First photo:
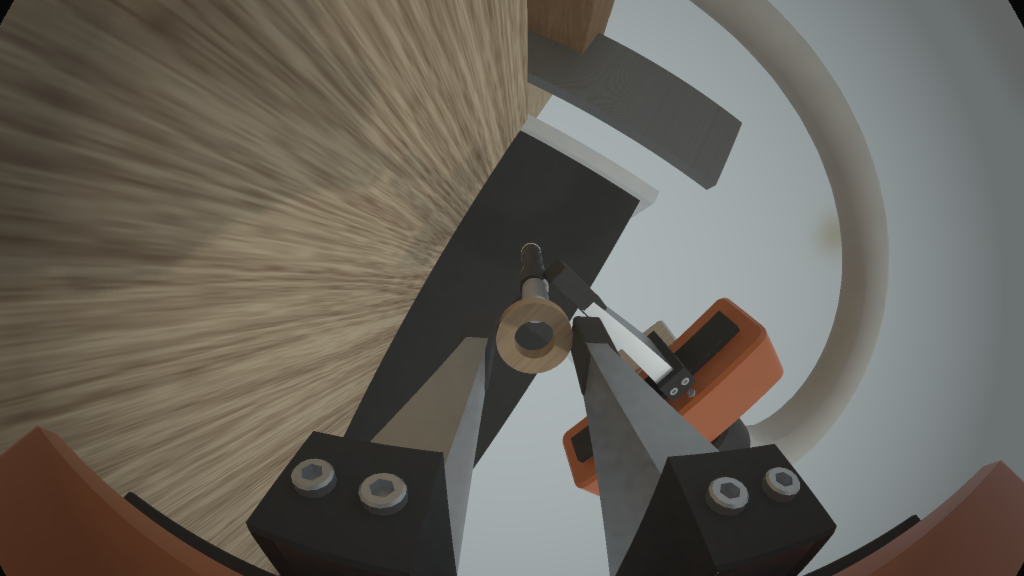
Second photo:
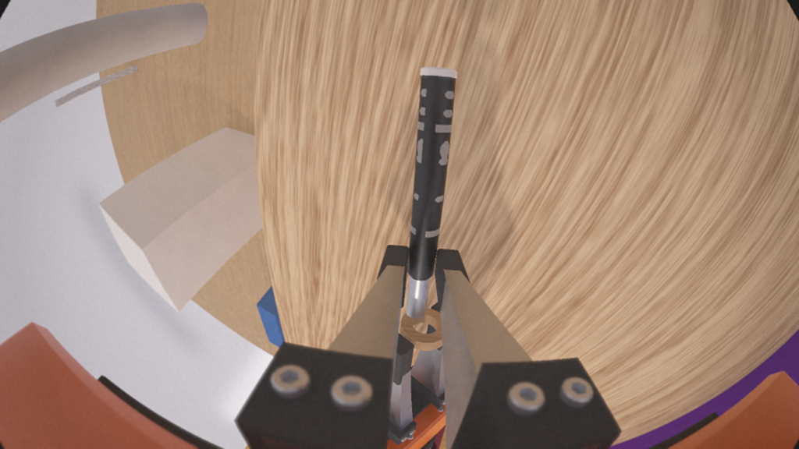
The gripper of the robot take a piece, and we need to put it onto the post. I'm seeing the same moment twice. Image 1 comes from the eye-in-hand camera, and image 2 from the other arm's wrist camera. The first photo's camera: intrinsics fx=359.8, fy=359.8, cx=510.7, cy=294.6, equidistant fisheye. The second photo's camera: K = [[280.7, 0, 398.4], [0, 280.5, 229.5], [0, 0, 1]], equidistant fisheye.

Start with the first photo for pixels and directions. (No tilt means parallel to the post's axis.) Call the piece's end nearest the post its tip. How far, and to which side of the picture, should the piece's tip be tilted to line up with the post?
3° to the right
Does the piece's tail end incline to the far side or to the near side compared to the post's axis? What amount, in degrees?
0 deg
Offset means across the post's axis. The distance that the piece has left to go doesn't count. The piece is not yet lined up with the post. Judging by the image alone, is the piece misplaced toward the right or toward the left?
Toward the left
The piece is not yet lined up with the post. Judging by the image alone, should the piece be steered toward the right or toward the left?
Toward the right
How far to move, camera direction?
7 mm toward the camera.
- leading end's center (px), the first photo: [533, 332]
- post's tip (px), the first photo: [536, 310]
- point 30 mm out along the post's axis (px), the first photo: [539, 347]
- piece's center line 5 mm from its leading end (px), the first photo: [534, 338]
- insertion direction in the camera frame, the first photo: [0.04, -0.29, 0.95]
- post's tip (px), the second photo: [415, 312]
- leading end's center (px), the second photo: [425, 324]
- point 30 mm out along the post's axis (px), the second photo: [411, 347]
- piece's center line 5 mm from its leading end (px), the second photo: [424, 330]
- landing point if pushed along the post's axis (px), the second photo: [426, 319]
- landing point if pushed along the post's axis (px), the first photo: [533, 328]
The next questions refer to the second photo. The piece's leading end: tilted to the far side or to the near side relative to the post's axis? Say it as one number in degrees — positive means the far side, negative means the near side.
2
